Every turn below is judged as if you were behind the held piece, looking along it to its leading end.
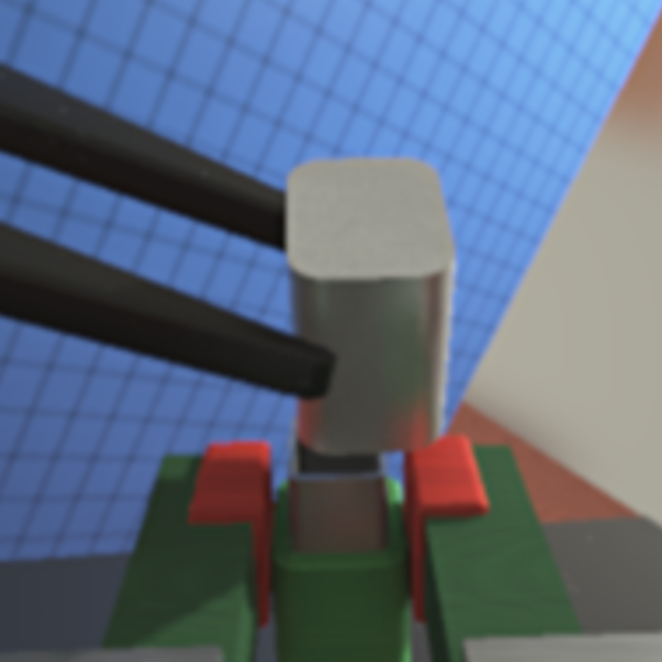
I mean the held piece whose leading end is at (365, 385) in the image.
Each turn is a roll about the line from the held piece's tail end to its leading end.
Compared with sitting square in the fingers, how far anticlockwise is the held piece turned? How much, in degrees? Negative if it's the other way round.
24
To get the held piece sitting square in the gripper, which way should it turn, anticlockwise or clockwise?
Clockwise
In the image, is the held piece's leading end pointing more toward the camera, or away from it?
Away
